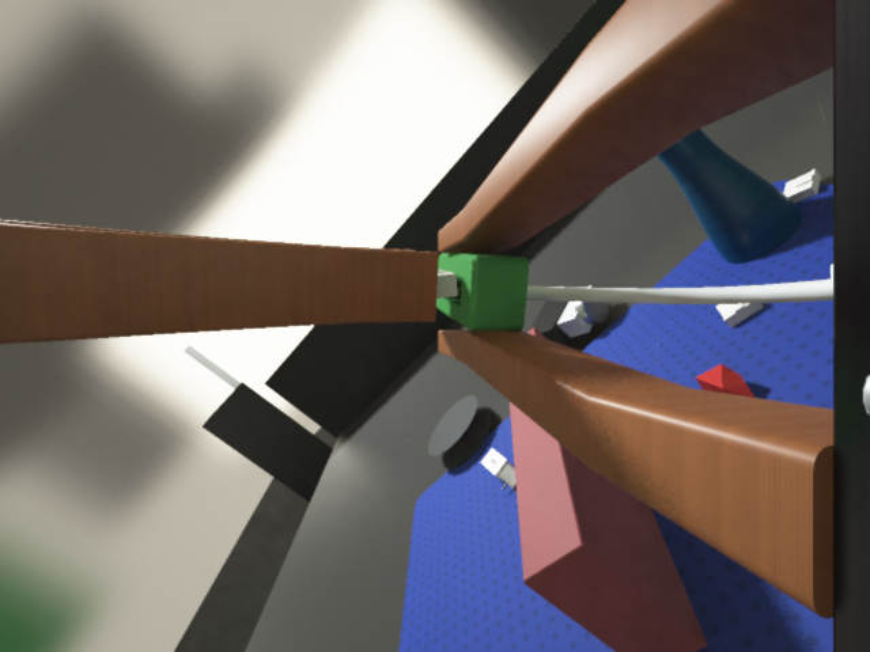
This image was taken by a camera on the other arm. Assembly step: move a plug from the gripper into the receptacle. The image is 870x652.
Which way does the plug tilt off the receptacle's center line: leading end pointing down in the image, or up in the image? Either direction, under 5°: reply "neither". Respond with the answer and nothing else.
Up
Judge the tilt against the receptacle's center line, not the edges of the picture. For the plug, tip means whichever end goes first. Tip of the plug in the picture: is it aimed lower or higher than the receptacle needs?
higher
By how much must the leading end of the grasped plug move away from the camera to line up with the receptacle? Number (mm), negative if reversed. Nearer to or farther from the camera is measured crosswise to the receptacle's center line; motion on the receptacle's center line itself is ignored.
-0.6
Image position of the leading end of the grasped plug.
(449, 281)
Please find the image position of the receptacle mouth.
(452, 290)
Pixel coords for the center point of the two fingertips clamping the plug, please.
(419, 281)
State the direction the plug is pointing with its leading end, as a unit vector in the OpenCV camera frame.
[0.97, -0.13, 0.20]
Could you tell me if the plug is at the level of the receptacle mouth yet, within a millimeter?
Yes
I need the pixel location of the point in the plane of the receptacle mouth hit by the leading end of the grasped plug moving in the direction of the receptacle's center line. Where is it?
(452, 282)
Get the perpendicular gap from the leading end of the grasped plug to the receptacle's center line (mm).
2.8 mm
